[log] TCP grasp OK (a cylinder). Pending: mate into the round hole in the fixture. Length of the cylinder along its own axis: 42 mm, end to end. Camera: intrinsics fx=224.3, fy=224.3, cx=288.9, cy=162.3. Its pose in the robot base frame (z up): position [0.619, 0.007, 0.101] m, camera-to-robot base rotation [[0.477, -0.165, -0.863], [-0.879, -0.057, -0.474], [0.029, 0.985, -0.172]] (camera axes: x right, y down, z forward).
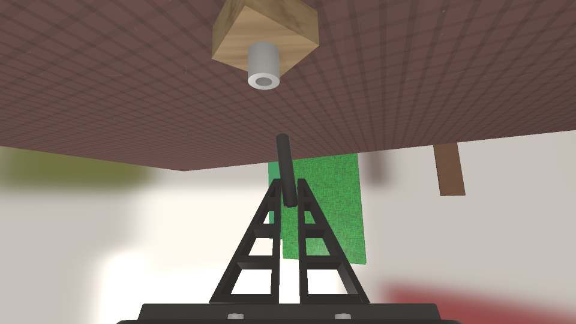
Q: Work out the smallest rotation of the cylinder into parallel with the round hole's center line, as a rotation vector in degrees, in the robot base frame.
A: [-5, -3, 0]
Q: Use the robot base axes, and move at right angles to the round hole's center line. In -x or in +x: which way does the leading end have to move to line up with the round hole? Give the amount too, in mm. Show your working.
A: Move right ≈ -9.5 mm, along [0.42, -0.91, 0.00]
Move away from the camera ≈ -16.9 mm, along [-0.91, -0.42, 0.00]
x: -9.5 × 0.42 + -16.9 × -0.91 = 11.4 mm
Answer: 11.4 mm +x
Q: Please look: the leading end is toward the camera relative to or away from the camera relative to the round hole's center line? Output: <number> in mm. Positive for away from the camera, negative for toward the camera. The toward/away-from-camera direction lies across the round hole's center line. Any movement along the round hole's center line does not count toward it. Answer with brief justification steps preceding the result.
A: Leading end at (281, 134), round hole at (263, 81)
Gap along the axis ≈ 24.0 mm
Pushed straight in, it lands at (281, 96)
Its miss has a component of 14.7 px away from the camera
Scale that way ≈ 0.87 px/mm
Offset = 14.7 / 0.87 = 16.9 mm
Answer: 16.9
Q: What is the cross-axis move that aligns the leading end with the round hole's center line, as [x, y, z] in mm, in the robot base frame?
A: [11.3, 15.7, 0.0]
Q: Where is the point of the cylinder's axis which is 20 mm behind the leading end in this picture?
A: (286, 168)
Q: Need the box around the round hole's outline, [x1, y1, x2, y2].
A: [255, 77, 272, 86]
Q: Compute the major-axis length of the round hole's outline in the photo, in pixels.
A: 17
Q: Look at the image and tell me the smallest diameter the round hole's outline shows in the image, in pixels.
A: 9
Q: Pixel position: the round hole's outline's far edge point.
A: (264, 86)
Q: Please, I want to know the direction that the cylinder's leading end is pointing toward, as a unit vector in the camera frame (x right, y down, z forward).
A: [-0.13, -0.98, 0.17]
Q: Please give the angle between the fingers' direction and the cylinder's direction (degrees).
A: 29
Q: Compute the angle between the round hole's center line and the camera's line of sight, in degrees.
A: 60
